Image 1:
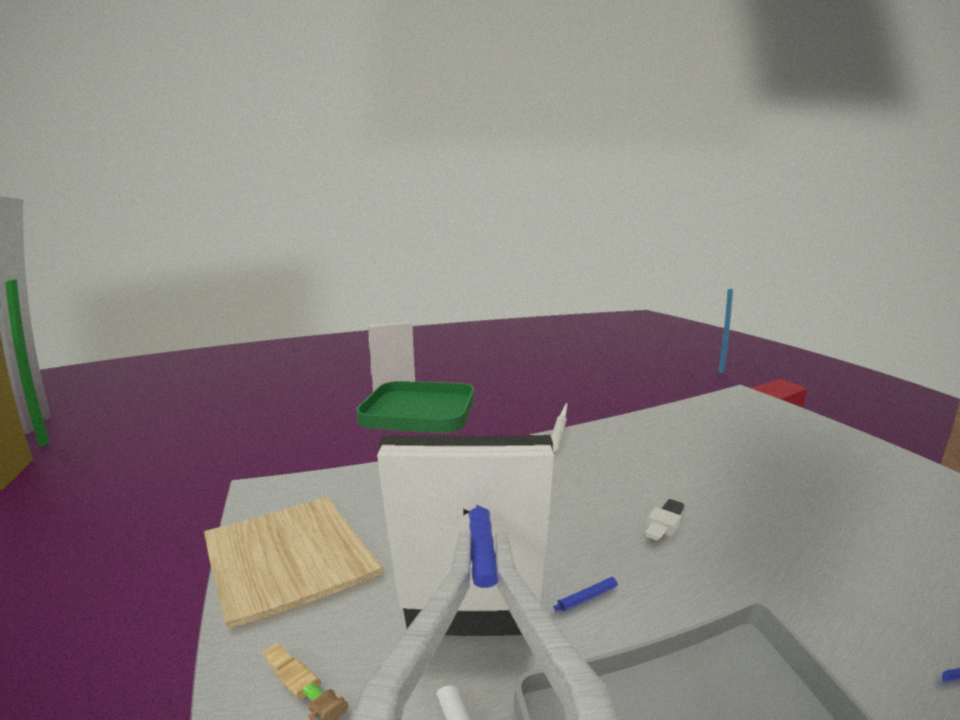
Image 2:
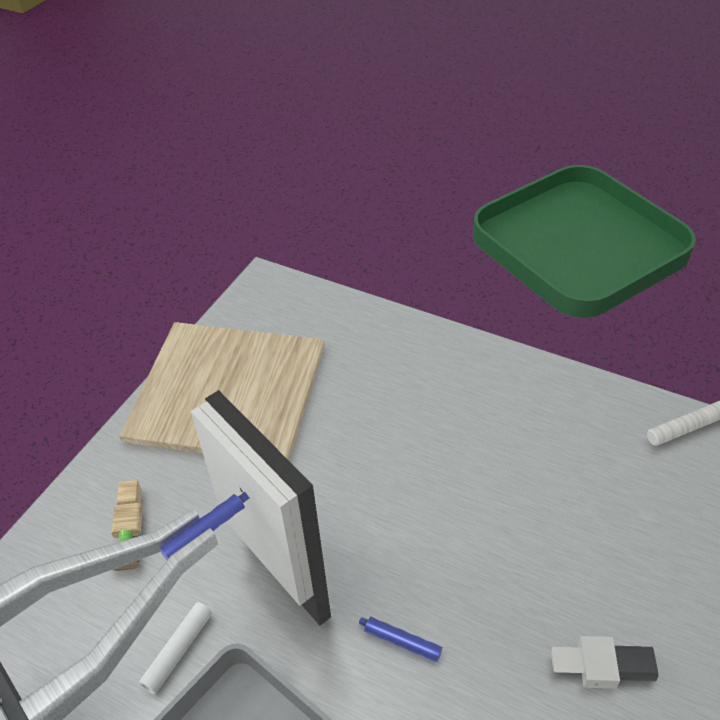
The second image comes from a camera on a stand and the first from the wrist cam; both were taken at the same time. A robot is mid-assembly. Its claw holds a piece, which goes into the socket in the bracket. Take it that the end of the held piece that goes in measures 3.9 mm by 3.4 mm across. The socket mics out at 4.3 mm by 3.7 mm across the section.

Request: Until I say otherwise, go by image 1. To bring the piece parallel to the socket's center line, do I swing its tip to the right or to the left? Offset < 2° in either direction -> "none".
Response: right

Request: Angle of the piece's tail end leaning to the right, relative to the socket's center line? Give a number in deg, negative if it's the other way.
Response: 3

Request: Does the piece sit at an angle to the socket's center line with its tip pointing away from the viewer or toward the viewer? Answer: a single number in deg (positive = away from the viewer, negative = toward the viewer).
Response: 2

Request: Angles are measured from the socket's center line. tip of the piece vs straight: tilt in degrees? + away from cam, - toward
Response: +2°

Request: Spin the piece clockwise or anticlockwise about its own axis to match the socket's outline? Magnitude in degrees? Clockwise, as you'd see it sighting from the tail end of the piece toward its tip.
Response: Hard to tell from this view: somewhere between 19° clockwise and 12° anticlockwise. A closer look or another angle would help.

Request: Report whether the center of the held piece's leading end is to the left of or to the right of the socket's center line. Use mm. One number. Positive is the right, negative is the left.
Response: 5.3

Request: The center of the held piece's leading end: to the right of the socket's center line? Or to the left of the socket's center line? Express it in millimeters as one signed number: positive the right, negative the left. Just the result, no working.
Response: 5.3

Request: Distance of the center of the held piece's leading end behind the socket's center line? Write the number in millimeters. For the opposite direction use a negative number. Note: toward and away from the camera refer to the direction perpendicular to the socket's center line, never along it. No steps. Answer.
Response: -2.5
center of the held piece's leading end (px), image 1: [478, 507]
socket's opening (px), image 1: [465, 511]
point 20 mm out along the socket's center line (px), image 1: [464, 542]
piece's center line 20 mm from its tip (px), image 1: [481, 536]
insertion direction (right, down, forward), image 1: [0.00, -0.26, 0.96]
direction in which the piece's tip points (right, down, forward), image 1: [-0.05, -0.23, 0.97]
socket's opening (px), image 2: [241, 490]
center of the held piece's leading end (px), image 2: [247, 495]
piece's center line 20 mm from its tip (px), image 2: [211, 521]
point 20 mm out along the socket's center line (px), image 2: [205, 515]
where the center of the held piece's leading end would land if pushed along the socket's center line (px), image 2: [247, 494]
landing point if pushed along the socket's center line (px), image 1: [478, 507]

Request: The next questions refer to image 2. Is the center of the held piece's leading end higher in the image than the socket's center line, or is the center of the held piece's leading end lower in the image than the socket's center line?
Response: lower

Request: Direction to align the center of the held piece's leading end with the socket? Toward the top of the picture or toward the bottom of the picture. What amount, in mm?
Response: 3.3 mm up
